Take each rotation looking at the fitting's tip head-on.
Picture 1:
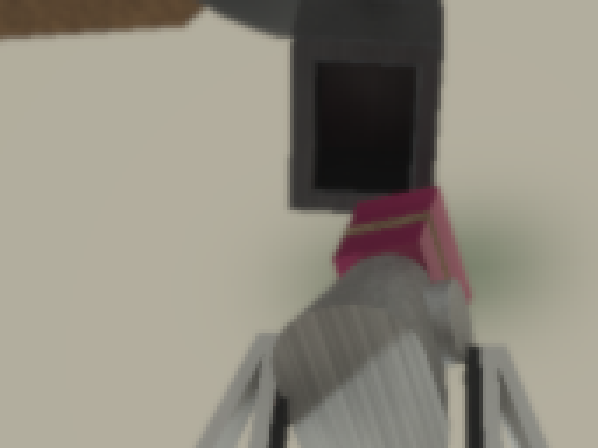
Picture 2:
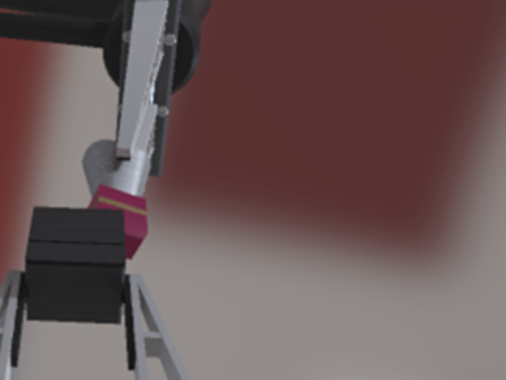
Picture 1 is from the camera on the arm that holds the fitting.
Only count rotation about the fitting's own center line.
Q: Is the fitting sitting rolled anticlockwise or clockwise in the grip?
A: Clockwise
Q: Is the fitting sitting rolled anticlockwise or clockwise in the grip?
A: Clockwise
